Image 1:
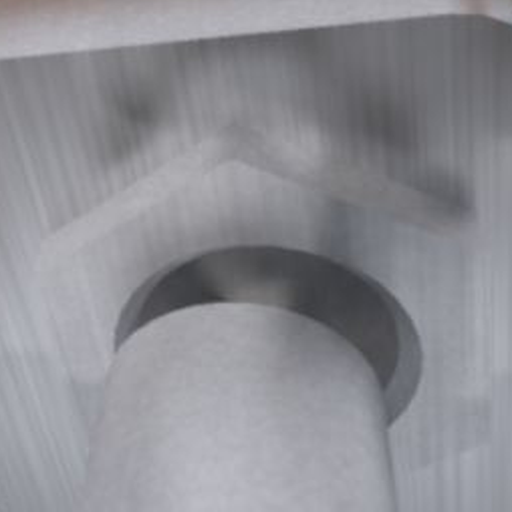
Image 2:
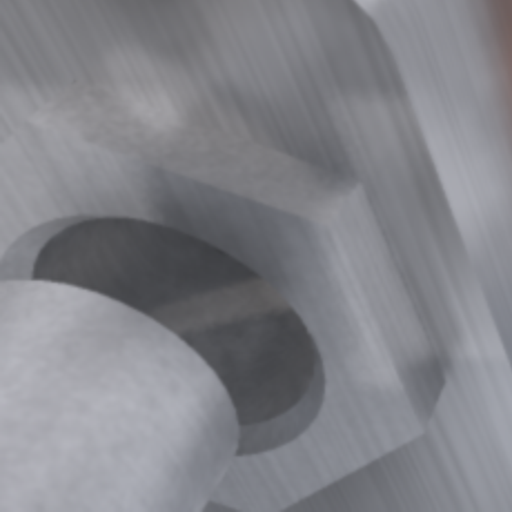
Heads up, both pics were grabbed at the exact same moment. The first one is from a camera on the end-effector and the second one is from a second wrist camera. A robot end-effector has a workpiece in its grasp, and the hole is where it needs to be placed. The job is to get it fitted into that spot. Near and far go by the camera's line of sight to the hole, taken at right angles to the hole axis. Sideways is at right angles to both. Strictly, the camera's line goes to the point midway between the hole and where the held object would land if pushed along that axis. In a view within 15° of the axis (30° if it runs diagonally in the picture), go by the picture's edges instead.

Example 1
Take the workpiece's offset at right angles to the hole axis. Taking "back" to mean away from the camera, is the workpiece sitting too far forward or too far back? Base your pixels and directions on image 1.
too far forward

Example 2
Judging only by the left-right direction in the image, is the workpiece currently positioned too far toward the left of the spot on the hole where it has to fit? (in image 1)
Yes
